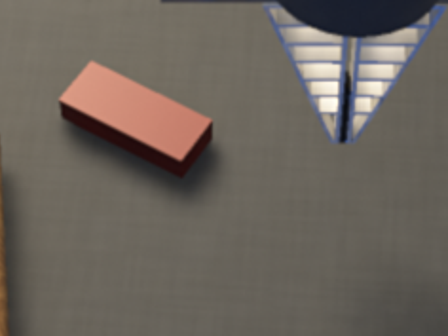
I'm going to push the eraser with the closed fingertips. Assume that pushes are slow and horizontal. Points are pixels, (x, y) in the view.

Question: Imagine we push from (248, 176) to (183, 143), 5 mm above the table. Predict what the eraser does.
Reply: It slides along with almost no turn.
